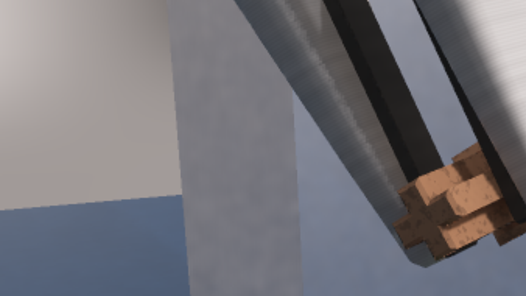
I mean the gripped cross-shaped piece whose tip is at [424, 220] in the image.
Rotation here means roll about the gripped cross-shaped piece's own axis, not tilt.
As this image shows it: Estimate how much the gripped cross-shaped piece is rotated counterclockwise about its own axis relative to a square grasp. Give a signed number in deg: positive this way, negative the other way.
4
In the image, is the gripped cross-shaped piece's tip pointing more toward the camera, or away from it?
Toward
